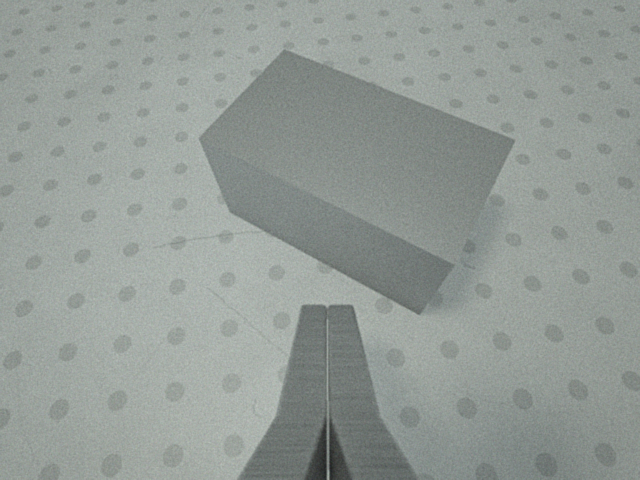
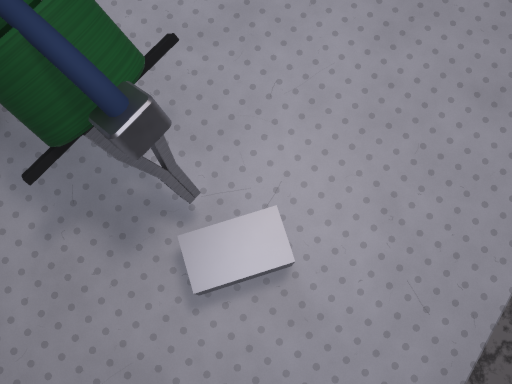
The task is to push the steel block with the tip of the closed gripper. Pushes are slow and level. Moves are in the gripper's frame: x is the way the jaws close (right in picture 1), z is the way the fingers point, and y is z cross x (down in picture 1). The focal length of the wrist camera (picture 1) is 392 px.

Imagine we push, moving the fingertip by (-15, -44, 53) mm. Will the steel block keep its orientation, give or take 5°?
No.

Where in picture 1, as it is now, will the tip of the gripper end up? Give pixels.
(275, 109)

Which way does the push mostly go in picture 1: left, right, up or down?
up

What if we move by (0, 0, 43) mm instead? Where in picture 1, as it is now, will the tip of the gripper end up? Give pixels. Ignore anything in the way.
(326, 253)

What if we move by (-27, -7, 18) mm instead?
(222, 271)
